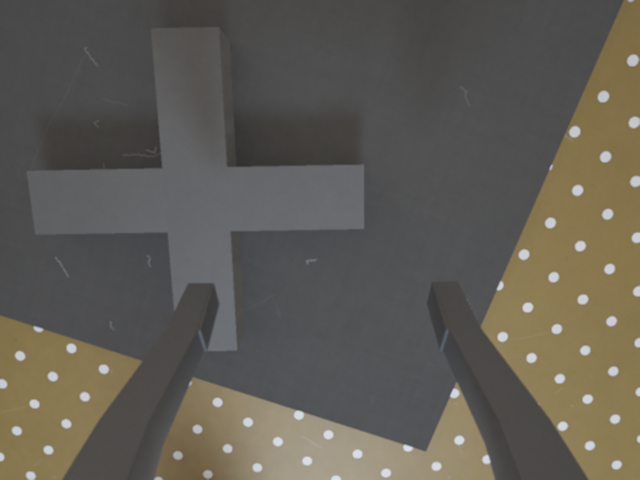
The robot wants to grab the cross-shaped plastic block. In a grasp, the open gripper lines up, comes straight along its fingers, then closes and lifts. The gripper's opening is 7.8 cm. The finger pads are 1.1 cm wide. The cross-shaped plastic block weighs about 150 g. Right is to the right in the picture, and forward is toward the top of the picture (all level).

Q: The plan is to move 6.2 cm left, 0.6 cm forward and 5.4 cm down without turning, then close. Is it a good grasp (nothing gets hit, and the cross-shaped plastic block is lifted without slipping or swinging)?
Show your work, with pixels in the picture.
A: Open fingertips: (122, 249) and (277, 248)
Their height above the table: 1.2 cm
Way in: clear.
The fingers overlap it by 1.4 cm from their tips.
Width at the pads: 2.9 cm
Once gripped, the pads press on it head-on.
Weight: about 150 g
Center of mass: (203, 198)
The pads can hold that.
Answer: Yes
